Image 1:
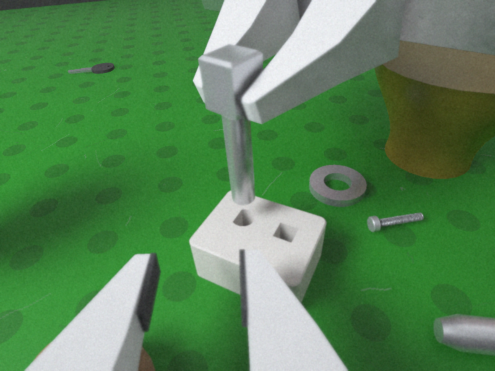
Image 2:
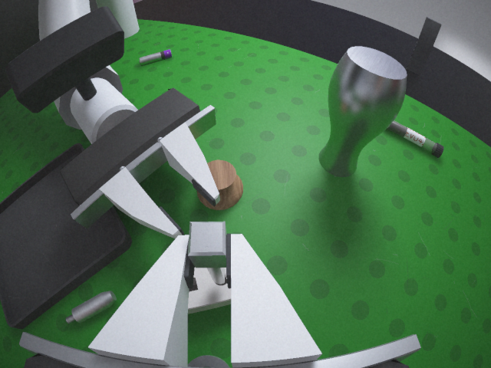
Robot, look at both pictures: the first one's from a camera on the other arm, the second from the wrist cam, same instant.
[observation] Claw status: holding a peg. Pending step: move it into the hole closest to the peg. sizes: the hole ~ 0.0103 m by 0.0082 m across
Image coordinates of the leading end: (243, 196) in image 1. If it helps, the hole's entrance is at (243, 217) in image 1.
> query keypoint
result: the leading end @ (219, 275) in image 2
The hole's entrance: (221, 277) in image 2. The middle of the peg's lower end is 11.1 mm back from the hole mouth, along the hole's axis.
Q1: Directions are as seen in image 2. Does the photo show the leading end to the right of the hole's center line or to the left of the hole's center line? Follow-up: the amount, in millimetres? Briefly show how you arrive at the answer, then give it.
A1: Leading end at (219, 275), hole at (221, 277)
Gap along the axis ≈ 11.1 mm
Pushed straight in, it lands at (221, 279)
Its miss has a component of 0.6 px right
Scale that way ≈ 1.6 px/mm
Offset = 0.6 / 1.6 = 0.4 mm
Answer: Right, 0.4 mm

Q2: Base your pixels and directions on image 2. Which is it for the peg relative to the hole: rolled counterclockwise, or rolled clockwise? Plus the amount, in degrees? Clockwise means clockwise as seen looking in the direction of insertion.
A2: Clockwise, 13 degrees

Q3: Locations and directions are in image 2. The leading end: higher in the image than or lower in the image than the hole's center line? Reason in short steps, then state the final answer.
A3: Leading end at (219, 275), hole at (221, 277)
Gap along the axis ≈ 11.1 mm
Pushed straight in, it lands at (221, 279)
Its miss has a component of 2.2 px toward the bottom of the picture
Scale that way ≈ 1.53 px/mm
Offset = 2.2 / 1.53 = 1.4 mm
Answer: Lower

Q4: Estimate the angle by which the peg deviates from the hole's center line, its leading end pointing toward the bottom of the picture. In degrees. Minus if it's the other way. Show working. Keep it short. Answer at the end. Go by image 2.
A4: Leading end at (219, 275)
50 mm back along its center line: (209, 245)
If it were straight, that would be at (208, 247)
The difference has a component of 2.0 px toward the top of the picture
At about 2.34 px/mm, that's 2.0 / 2.34 = 0.9 mm
Its rear end leans asin(0.9 / 50) = 1° that way, so its leading end points toward the bottom of the picture
Answer: 1
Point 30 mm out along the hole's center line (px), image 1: (239, 162)
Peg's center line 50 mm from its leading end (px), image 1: (232, 81)
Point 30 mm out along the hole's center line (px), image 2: (215, 265)
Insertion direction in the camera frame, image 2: [-0.01, 0.56, 0.83]
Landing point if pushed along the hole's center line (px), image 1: (244, 215)
